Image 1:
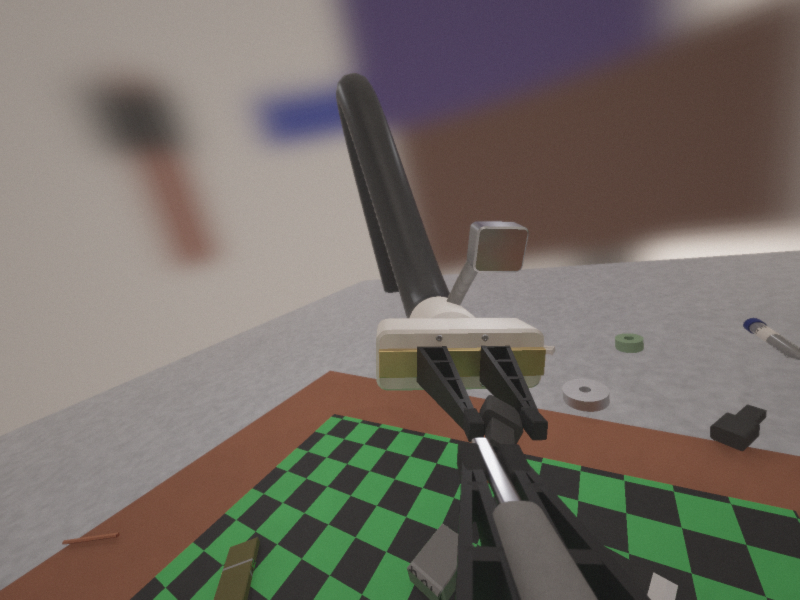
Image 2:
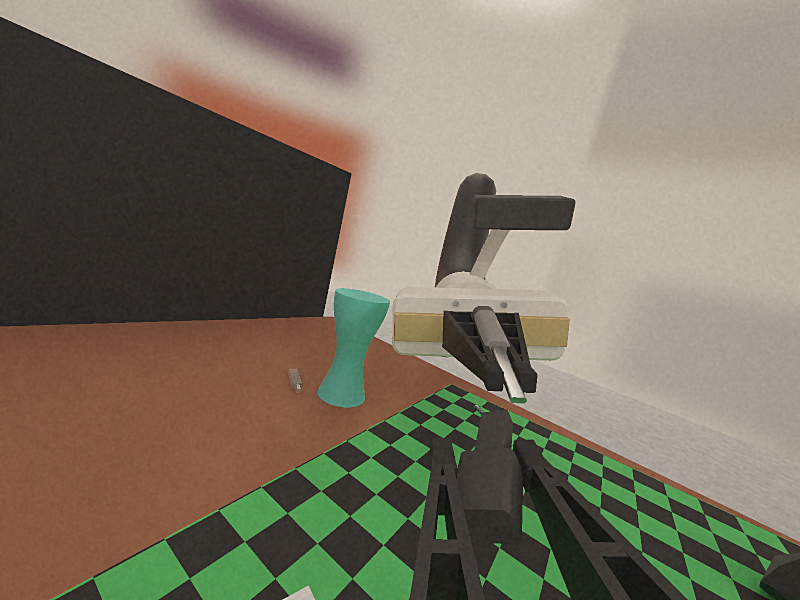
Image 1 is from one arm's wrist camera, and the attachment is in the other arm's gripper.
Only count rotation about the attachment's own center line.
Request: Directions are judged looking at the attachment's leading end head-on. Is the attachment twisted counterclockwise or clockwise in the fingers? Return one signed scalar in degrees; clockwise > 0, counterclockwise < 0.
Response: 26

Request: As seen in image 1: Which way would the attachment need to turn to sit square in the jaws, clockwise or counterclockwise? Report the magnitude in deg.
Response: counterclockwise, 26°

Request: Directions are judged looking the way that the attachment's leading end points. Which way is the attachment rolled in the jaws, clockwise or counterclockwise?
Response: counterclockwise

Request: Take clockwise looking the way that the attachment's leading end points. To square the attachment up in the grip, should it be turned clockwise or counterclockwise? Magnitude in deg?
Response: clockwise, 26°
